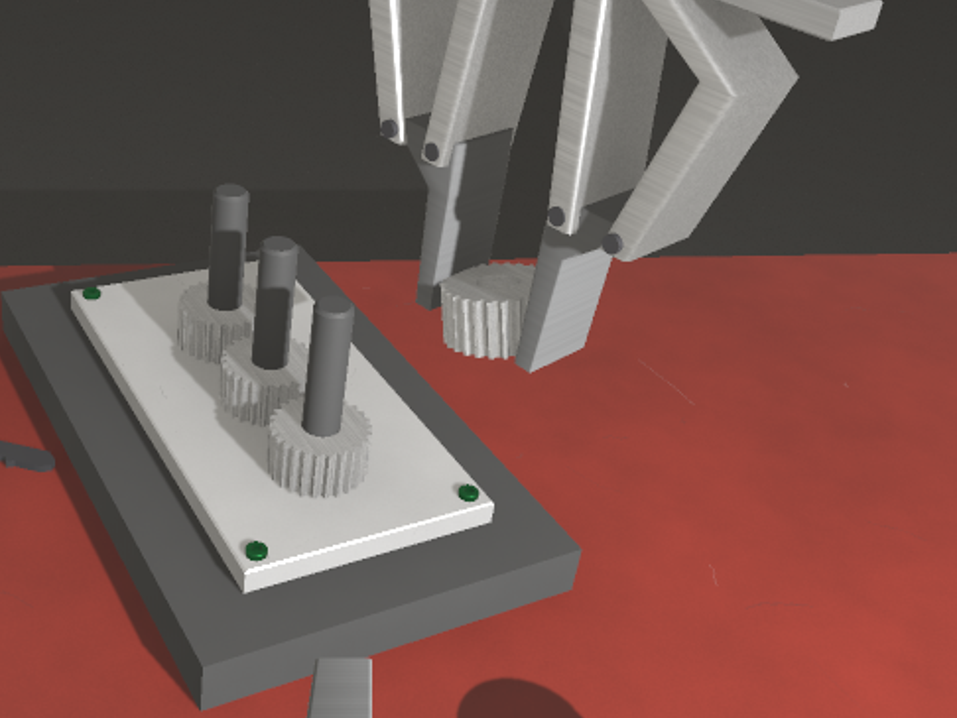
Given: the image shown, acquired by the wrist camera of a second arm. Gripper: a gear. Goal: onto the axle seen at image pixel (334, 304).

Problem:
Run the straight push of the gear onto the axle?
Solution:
Not yet. Swing the gear's upper end 11° to the right and 9° nearer to the camera, pivoting on its lower end. Shift the gear 43.5 mm to the left and 11.6 mm further from the camera. Then push it straight on.
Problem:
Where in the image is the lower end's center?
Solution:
(500, 336)
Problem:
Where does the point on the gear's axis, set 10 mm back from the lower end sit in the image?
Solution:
(499, 299)
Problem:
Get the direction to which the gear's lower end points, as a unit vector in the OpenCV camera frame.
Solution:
[0.07, 0.93, 0.36]
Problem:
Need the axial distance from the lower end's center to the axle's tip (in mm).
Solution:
5.0 mm
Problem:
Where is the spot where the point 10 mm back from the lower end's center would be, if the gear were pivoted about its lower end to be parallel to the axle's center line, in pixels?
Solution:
(507, 302)
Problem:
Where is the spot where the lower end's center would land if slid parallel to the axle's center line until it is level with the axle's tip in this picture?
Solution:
(497, 352)
